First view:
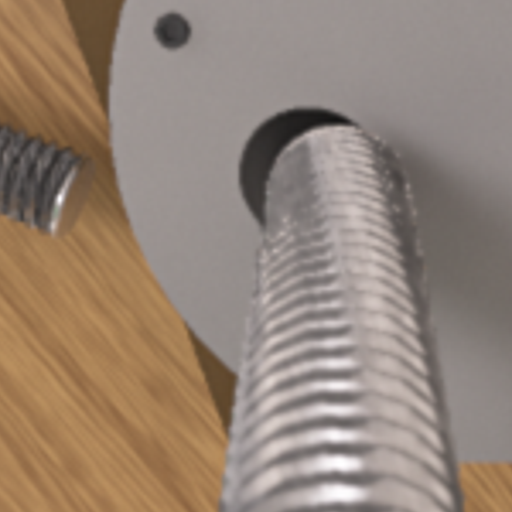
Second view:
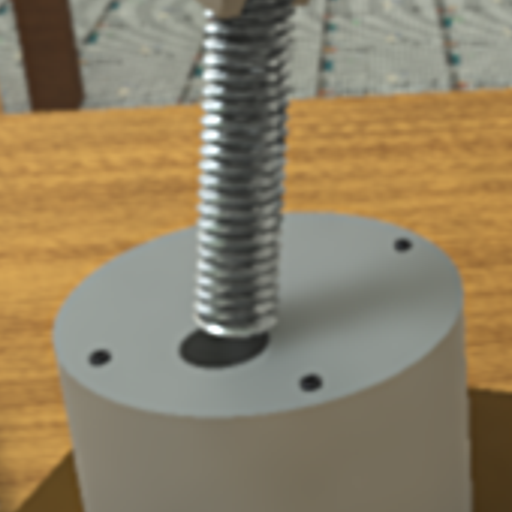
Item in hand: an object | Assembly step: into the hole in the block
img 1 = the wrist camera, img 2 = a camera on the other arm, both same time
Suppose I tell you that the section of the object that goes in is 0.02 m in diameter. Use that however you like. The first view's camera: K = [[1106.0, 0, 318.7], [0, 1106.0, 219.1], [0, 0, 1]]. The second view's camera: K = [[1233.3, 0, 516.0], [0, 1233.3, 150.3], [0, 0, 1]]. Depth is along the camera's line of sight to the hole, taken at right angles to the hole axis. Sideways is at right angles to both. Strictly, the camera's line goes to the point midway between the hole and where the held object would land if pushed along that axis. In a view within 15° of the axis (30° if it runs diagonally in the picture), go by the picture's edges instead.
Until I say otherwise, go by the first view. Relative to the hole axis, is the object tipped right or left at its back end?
right

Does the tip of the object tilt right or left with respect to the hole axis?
left

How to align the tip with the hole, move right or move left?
left

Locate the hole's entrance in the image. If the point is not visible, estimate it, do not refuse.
(311, 179)

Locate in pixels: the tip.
(338, 190)

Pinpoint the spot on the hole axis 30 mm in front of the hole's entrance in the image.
(266, 258)

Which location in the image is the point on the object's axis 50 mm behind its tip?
(340, 384)

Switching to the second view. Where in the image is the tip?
(235, 320)

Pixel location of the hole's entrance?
(224, 344)

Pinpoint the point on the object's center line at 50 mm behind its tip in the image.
(245, 119)

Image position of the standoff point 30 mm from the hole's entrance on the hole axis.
(210, 230)

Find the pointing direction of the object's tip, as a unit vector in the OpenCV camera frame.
[-0.11, 0.95, 0.29]

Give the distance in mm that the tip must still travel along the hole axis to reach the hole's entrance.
4 mm

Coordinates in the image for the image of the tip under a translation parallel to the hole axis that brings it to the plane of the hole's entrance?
(237, 335)

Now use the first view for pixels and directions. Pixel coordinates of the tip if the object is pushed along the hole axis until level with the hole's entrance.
(342, 181)

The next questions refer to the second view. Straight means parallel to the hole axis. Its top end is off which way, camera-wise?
Away from the camera.
